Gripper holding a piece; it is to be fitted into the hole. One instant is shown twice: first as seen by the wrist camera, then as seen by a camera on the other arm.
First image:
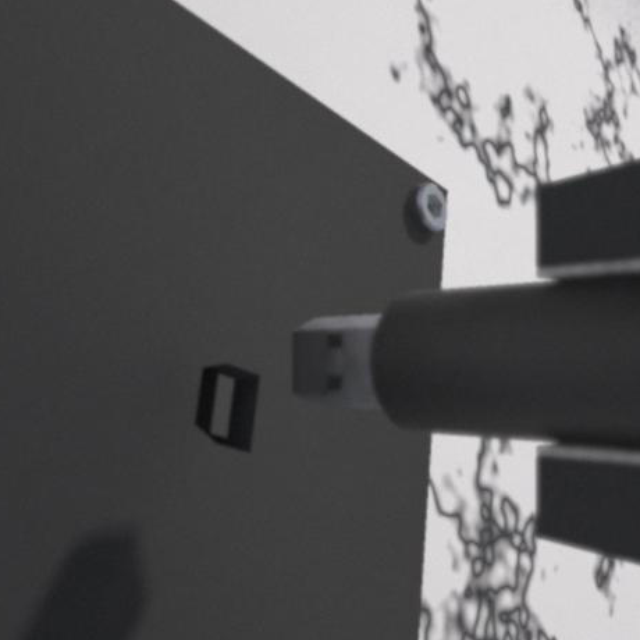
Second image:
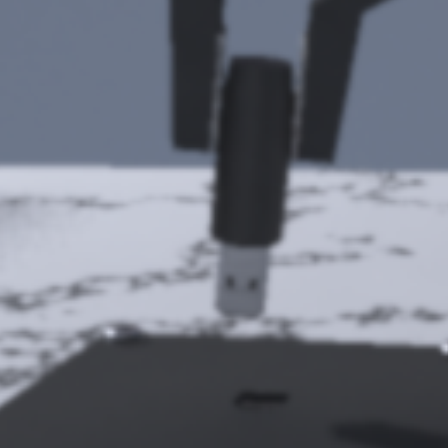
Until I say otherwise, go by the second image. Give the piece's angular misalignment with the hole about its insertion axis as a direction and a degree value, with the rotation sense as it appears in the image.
anticlockwise 16 deg

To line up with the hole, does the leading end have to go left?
No

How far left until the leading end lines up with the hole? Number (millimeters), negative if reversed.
-2.7

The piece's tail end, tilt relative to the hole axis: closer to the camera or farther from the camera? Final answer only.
Closer

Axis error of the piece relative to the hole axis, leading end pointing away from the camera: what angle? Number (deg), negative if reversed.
4

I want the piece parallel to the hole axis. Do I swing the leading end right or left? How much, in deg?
Right, 7°

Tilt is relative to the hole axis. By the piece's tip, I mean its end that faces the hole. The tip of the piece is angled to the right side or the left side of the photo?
It is angled to the left side.
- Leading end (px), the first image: (320, 361)
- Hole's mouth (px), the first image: (227, 404)
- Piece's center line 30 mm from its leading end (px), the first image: (623, 361)
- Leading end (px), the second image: (239, 310)
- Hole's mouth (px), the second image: (260, 400)
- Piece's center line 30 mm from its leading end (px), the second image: (256, 122)
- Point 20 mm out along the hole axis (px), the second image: (255, 279)
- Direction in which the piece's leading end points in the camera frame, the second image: [-0.09, 0.95, 0.29]
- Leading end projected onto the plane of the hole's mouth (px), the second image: (243, 404)
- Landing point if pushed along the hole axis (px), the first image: (211, 380)

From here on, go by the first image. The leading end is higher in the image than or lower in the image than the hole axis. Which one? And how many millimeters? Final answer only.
Higher, 2.8 mm

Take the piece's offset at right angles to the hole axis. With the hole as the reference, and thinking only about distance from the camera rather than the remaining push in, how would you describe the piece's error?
Closer to the camera than the target

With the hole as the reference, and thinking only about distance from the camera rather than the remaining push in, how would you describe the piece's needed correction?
Further from the camera
